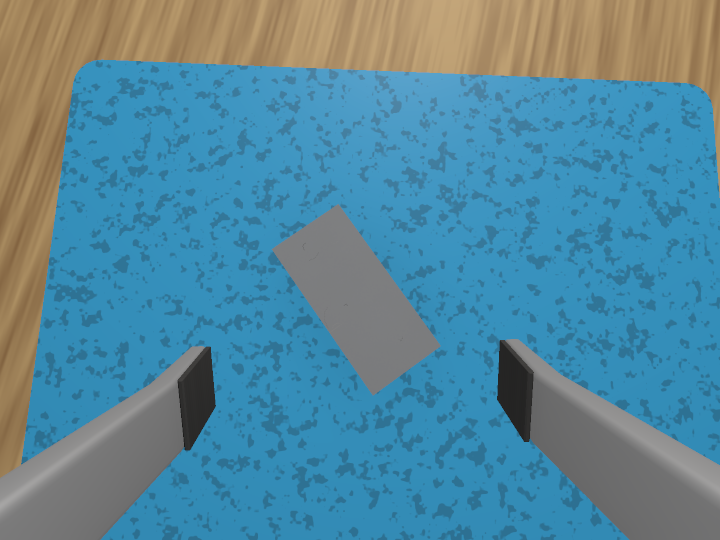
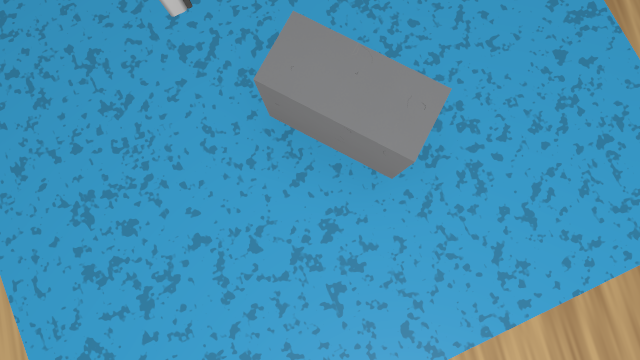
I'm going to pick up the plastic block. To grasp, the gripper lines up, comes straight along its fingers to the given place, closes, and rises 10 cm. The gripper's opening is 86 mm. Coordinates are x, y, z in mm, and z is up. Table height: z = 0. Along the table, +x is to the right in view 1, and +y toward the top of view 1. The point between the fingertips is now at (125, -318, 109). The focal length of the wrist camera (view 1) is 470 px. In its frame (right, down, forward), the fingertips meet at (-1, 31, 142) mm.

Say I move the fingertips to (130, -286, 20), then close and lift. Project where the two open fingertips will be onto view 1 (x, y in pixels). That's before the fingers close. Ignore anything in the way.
(281, 297) and (453, 294)

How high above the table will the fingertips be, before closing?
20 mm

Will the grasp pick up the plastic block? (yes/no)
yes
